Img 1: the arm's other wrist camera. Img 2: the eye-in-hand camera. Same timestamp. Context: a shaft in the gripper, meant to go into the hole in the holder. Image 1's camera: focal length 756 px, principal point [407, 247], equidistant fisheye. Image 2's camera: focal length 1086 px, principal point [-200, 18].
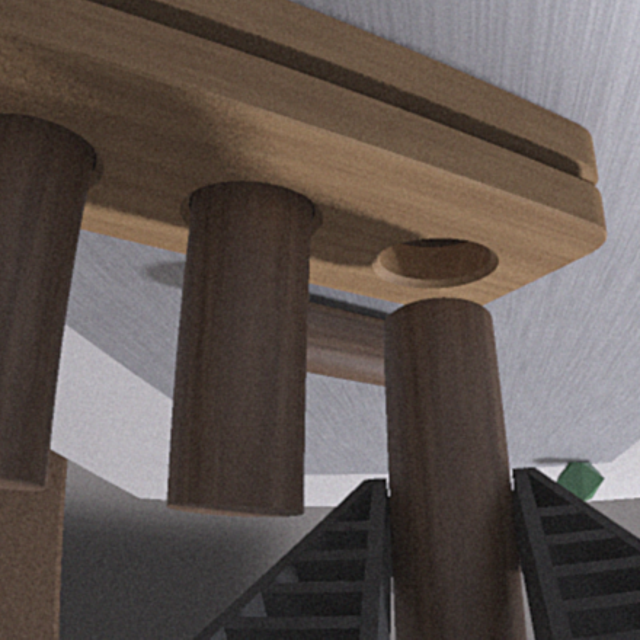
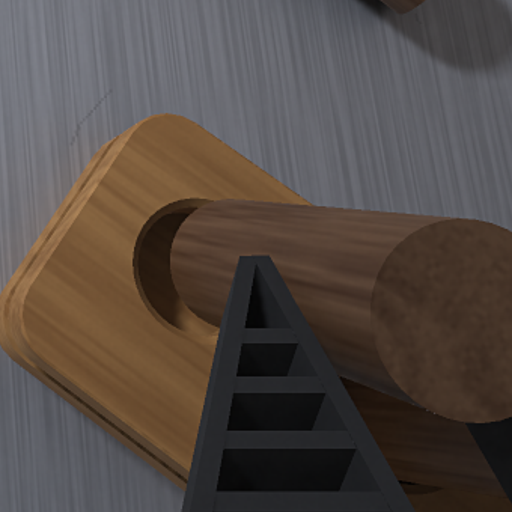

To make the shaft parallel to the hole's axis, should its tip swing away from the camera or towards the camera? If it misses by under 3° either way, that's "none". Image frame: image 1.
towards

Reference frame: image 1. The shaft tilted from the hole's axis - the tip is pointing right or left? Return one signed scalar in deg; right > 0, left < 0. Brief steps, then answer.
Tip at [437, 326]
30 mm back along its center line: [451, 504]
If it were straight, that would be at [443, 511]
The difference has a component of 7.6 px right
At about 6.76 px/mm, that's 7.6 / 6.76 = 1.1 mm
Its back end leans asin(1.1 / 30) = 2° that way, so its tip points left
Final answer: -2
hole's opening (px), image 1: [435, 265]
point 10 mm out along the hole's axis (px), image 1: [437, 321]
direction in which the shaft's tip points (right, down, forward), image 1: [-0.05, -0.81, 0.58]
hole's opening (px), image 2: [203, 269]
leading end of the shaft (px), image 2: [234, 264]
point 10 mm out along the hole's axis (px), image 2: [231, 263]
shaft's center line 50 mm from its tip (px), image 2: [446, 314]
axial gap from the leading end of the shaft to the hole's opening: 10.9 mm
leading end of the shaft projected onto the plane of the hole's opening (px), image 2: [203, 271]
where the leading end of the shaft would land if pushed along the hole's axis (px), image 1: [435, 264]
